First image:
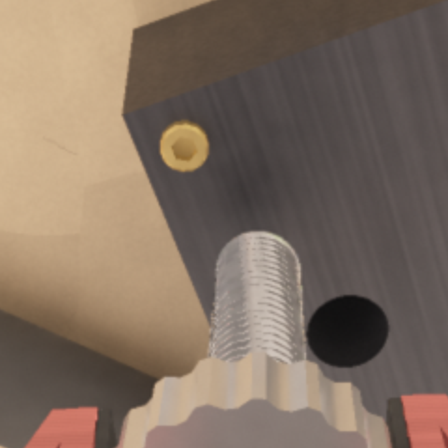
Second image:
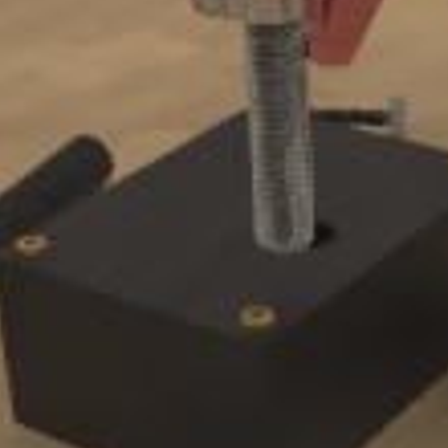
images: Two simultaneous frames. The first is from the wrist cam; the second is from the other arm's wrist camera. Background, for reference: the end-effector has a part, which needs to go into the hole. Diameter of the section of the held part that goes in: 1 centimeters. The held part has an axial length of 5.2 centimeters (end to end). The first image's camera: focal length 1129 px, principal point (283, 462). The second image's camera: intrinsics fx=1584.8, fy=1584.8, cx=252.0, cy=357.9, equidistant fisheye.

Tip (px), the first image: (258, 269)
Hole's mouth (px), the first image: (347, 332)
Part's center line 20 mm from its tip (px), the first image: (256, 347)
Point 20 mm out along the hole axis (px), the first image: (368, 416)
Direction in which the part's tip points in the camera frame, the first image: [-0.01, -0.54, 0.84]
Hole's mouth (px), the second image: (306, 234)
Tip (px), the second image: (285, 237)
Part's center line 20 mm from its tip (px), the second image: (280, 132)
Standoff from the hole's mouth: 8 mm
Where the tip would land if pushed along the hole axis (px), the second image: (286, 281)
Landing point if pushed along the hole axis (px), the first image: (254, 239)
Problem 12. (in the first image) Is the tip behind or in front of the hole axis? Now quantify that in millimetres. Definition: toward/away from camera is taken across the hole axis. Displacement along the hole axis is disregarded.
15 mm in front
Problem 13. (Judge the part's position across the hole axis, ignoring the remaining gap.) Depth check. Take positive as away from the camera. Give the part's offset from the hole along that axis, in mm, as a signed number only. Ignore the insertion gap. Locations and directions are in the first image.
-15
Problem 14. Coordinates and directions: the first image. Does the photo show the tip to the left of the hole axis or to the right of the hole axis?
Left
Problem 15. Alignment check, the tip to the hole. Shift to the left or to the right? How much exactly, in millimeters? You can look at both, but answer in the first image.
9 mm right
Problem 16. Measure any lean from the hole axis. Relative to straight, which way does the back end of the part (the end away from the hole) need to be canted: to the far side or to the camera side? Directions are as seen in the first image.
Far side
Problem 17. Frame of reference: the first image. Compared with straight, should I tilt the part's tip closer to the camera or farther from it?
Closer to the camera.
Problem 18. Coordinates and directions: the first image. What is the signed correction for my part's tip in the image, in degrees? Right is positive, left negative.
-3°
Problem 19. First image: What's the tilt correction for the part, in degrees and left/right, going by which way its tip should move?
3° left
